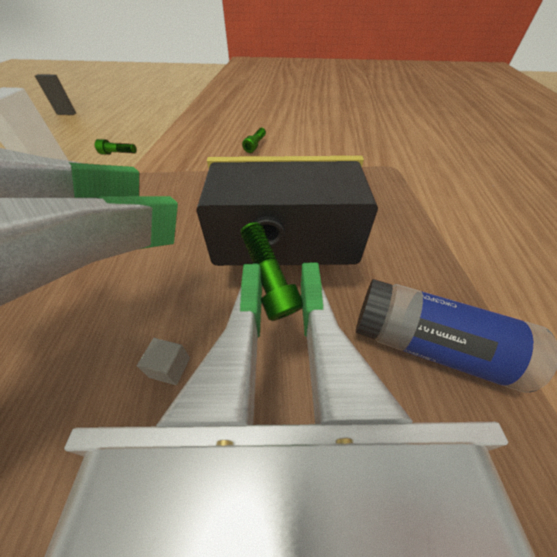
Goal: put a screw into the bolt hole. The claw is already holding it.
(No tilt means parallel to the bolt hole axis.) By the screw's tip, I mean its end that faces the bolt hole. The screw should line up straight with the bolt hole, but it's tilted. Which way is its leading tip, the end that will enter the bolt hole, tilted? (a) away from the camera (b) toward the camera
b
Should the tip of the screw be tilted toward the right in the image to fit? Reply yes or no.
yes
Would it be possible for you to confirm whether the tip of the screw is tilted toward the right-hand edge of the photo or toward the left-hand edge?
It is tilted toward the left-hand edge.
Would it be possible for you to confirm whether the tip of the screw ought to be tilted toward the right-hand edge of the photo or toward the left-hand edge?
It ought to be tilted toward the right-hand edge.
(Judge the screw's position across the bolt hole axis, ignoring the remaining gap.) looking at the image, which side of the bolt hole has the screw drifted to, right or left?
left
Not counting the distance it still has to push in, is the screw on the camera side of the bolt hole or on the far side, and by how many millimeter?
On the camera side, 13.0 mm.
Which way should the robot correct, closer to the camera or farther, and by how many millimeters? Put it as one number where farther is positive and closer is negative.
+13.0 mm
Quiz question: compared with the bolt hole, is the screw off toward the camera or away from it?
Toward it
